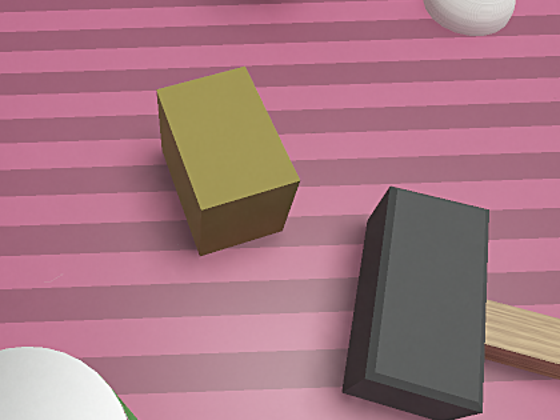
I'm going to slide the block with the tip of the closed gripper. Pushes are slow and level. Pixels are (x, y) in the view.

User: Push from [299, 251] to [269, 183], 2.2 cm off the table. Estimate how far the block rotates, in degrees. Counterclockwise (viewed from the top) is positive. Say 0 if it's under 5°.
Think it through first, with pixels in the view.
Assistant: In the view, it goes mostly up.
The center of mass is at [222, 163]. Projected to the push's height, it's at [221, 170].
The push's line passes right of the center of mass.
Pushing up, right of the center of mass, turns it counterclockwise.
Answer: 30
